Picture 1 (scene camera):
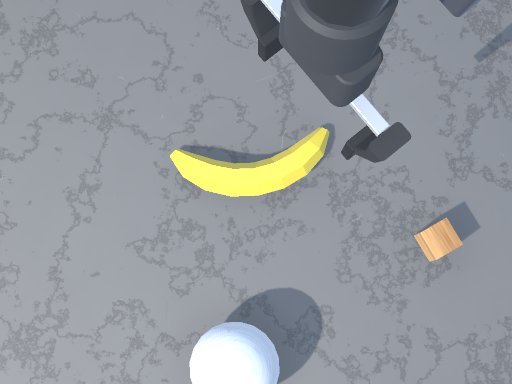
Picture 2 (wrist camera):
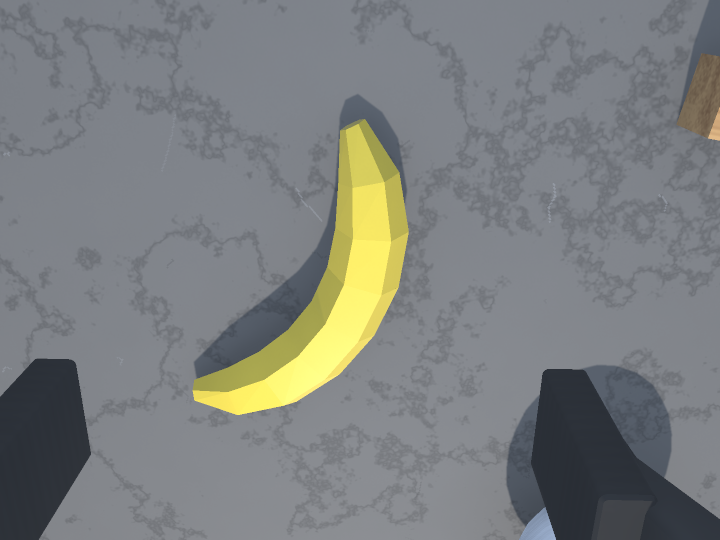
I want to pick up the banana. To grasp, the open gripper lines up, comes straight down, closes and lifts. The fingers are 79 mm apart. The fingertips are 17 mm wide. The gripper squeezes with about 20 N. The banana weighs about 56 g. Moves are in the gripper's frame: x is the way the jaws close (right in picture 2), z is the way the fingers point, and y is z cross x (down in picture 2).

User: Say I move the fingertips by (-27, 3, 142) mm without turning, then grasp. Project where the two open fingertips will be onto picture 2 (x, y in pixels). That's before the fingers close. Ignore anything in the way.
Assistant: (163, 198) and (376, 201)

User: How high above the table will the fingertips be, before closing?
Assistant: 10 mm

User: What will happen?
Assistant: A finger hits the banana on the way in.
